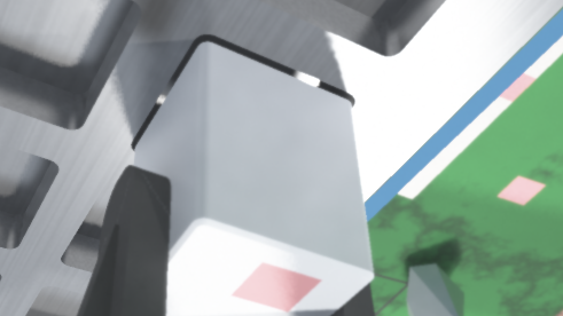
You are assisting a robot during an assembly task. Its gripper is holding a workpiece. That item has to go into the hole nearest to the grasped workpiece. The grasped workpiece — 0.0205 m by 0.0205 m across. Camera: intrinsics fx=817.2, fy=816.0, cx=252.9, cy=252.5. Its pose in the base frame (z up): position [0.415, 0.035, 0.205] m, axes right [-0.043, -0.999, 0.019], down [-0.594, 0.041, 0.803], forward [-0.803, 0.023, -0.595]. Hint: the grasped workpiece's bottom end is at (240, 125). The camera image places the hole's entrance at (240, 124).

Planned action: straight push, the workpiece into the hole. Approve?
Yes. It's lined up and straight, so slide it straight in.
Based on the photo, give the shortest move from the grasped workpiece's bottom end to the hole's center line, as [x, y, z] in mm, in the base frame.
[0.0, 0.0, 0.0]
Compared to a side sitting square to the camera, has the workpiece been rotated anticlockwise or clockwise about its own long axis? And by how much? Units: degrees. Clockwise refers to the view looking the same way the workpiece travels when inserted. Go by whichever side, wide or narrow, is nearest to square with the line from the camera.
Clockwise, 28.8°
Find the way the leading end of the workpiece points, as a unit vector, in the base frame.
[0.00, 0.00, -1.00]
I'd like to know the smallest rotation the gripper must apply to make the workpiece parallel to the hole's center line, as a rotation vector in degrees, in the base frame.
[0, 0, 0]
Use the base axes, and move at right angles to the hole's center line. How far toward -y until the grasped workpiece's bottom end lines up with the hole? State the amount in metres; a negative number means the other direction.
0.0000
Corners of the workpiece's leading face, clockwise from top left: (204, 40), (349, 101), (269, 194), (137, 148)
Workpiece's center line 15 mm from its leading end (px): (241, 219)
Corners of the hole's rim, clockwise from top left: (200, 29), (361, 98), (272, 200), (126, 150)
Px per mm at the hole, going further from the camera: 5.8
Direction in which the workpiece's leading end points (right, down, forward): [-0.02, -0.80, 0.60]
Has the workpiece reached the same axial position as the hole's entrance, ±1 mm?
Yes
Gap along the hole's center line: 0.0002 m
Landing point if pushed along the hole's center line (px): (240, 124)
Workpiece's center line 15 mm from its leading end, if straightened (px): (241, 219)
